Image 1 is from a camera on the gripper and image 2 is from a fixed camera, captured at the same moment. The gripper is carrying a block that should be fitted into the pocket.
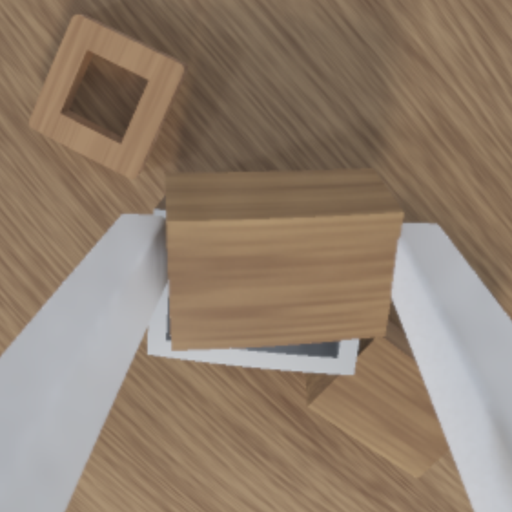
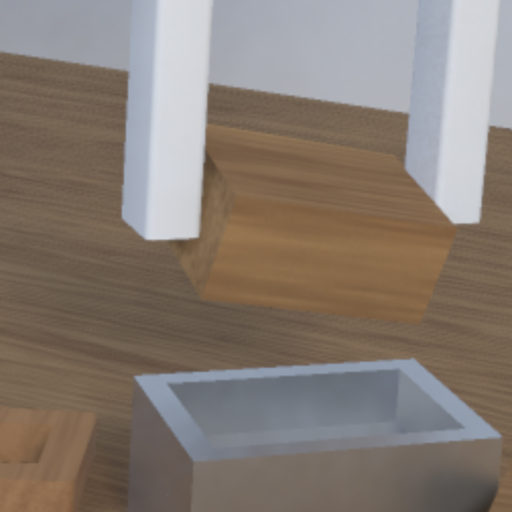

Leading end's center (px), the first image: (268, 233)
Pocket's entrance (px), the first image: (256, 297)
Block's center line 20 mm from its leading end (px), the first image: (284, 284)
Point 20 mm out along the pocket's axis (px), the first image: (253, 330)
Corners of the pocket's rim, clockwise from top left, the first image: (172, 230), (353, 248), (337, 358), (165, 340)
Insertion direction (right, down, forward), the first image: [-0.02, -0.07, 1.00]
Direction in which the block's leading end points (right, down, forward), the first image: [-0.19, -0.31, 0.93]
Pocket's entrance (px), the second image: (313, 405)
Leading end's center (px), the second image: (286, 270)
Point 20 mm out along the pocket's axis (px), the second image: (320, 299)
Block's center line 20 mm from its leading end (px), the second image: (319, 177)
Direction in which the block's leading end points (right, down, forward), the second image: [-0.33, 0.89, 0.32]
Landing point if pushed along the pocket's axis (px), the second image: (280, 362)
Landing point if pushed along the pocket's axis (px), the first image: (270, 212)
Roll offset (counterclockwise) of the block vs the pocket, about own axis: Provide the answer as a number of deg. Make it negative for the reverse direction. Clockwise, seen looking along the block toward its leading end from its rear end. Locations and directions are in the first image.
4.0
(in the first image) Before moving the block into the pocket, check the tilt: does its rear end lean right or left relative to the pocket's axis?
Right
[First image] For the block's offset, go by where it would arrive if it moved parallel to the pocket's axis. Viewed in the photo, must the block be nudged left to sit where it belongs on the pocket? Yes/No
Yes
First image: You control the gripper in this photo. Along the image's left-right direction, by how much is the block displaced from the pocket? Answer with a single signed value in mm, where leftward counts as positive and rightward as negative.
-1.3 mm
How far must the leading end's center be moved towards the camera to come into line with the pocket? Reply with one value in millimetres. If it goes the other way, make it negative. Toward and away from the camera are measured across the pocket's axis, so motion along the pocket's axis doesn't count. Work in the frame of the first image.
-23.2
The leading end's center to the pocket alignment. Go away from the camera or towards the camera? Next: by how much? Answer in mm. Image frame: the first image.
Away, 23.2 mm
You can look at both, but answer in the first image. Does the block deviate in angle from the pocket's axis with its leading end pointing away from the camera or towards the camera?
Towards
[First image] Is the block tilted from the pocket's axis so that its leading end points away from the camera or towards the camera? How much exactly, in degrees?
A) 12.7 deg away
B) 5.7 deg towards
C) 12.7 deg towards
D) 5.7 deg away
C
